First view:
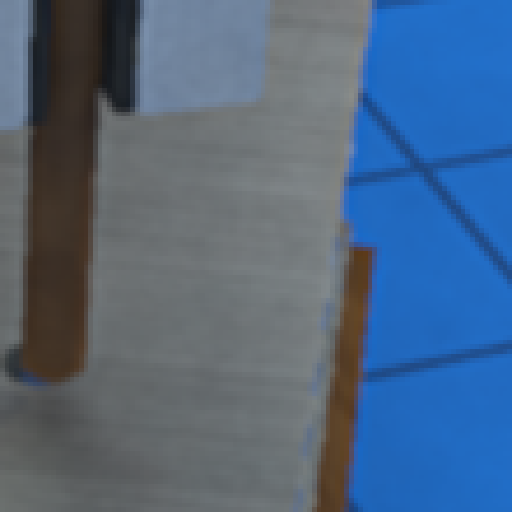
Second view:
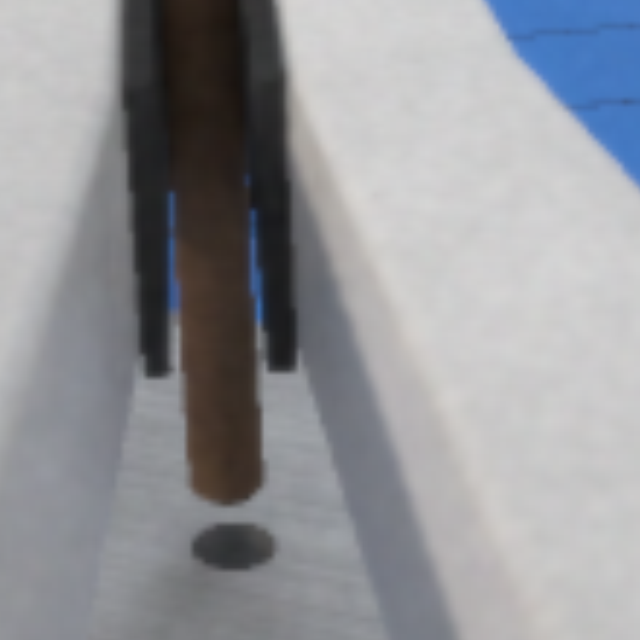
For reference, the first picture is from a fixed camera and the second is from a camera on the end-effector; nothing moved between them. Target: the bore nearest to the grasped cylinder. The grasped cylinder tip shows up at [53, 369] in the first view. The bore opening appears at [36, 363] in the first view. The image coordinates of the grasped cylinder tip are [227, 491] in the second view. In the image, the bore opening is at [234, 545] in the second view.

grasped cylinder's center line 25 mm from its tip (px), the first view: [67, 54]
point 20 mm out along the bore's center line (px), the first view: [47, 117]
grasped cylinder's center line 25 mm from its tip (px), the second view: [204, 102]
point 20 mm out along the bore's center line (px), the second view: [216, 235]
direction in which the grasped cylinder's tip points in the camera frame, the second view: [0.08, 0.95, 0.31]
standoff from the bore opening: 2 mm
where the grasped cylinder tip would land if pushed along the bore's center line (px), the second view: [228, 516]
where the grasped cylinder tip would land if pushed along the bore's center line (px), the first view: [52, 389]
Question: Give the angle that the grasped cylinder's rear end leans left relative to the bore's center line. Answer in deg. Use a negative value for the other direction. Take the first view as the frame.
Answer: 0
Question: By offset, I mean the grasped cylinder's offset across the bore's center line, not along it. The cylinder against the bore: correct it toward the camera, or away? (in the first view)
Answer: away
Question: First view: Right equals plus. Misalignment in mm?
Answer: 1 mm
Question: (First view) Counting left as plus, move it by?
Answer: 1 mm
